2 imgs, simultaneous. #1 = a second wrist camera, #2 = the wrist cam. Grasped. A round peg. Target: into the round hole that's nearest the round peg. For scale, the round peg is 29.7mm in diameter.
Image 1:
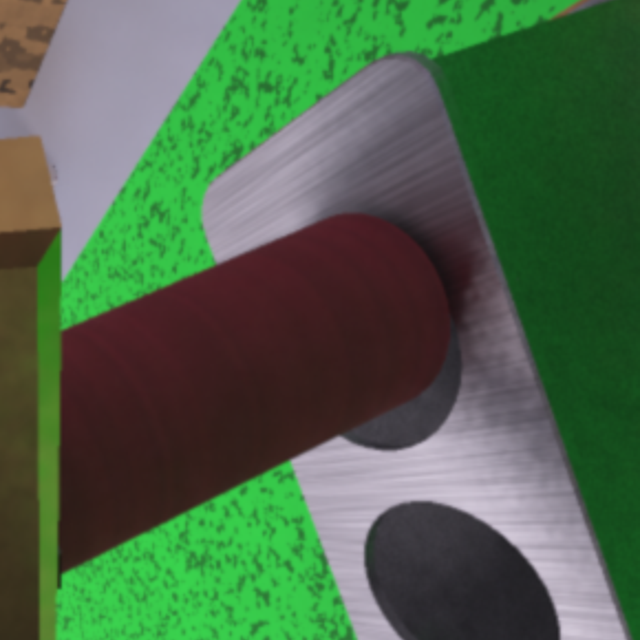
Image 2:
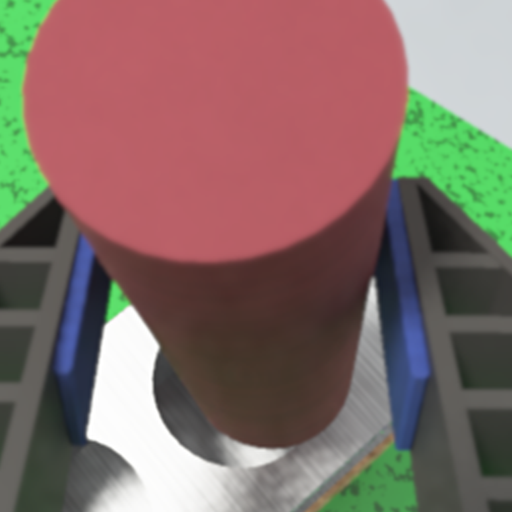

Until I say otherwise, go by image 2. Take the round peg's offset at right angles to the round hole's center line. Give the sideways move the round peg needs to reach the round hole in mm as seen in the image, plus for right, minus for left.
-6.0 mm

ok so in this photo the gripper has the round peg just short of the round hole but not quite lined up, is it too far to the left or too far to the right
too far to the right

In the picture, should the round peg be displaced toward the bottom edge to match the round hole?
Yes

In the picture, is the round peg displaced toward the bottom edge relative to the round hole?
No

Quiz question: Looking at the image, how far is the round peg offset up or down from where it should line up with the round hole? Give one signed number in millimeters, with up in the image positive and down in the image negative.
+1.8 mm

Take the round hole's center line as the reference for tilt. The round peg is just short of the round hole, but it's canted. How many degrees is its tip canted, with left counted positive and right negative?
-2°
